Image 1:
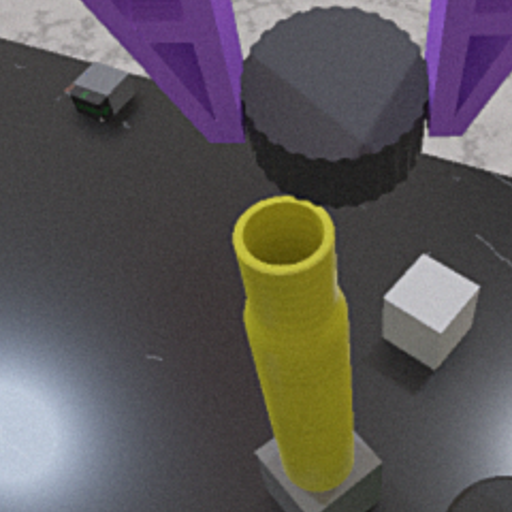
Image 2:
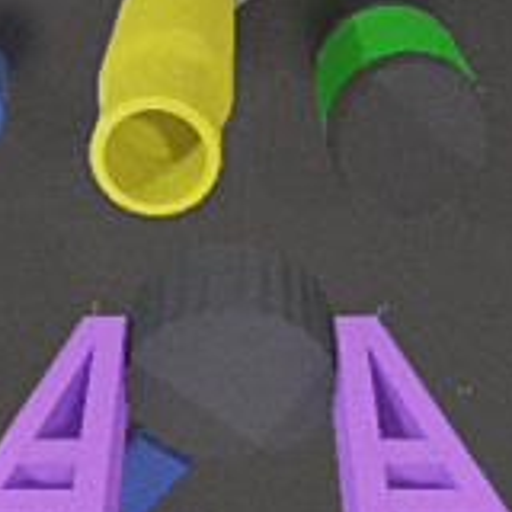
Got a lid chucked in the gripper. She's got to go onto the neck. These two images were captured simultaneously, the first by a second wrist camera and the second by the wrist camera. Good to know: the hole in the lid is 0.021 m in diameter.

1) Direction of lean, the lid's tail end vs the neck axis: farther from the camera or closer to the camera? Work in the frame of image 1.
closer
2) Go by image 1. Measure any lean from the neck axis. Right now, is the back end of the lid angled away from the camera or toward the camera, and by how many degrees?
Toward the camera, 11 degrees
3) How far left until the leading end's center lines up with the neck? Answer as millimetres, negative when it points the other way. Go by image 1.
10.7
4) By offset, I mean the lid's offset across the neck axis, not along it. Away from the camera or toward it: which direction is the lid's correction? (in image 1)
Away from the camera.
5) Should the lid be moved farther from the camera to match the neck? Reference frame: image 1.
Yes
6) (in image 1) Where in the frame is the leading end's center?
(337, 133)
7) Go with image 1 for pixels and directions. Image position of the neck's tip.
(283, 233)
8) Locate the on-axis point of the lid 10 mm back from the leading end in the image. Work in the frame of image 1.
(335, 87)
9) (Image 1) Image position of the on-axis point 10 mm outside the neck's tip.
(278, 197)
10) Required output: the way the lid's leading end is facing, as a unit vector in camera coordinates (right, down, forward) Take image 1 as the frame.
[-0.01, 0.35, 0.94]
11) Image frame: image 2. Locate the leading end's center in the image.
(230, 322)
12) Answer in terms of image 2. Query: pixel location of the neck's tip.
(155, 158)
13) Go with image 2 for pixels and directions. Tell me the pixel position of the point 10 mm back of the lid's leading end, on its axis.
(230, 378)
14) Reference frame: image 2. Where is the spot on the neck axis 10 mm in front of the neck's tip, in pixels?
(150, 186)
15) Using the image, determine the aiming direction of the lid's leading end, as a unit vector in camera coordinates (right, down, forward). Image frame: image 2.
[0.00, -0.60, 0.80]
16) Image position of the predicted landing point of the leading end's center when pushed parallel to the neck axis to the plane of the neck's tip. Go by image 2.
(231, 208)
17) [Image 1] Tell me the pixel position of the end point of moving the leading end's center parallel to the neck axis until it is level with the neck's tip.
(344, 266)
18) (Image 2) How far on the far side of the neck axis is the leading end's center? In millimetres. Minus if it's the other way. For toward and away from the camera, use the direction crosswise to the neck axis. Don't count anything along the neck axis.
7.5
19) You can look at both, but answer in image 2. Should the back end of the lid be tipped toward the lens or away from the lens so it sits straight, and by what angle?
Toward the lens, 11°
